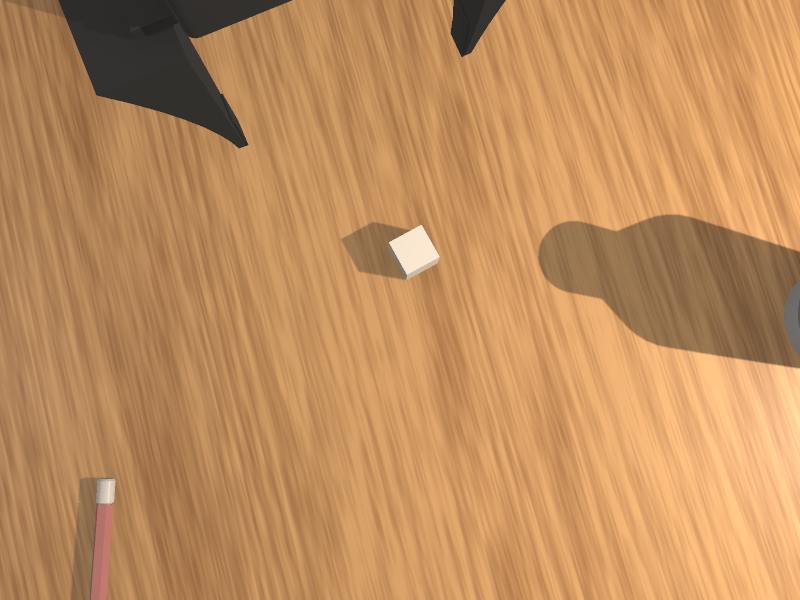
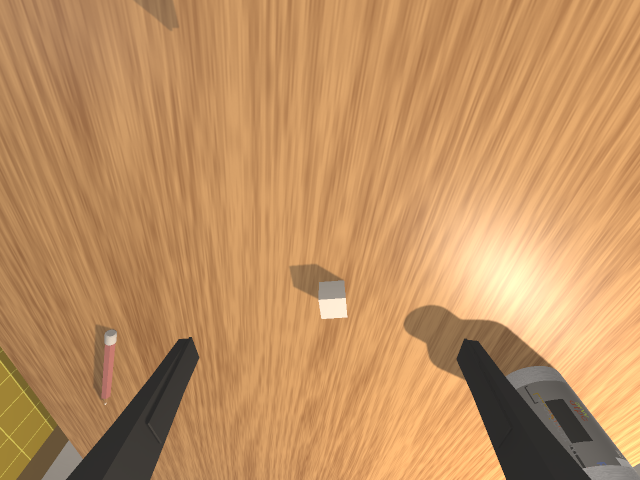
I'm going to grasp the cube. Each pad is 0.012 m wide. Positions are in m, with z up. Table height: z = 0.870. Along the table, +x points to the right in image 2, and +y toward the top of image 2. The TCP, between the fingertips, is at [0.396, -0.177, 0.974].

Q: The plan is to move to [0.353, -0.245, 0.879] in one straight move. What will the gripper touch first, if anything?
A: The cube
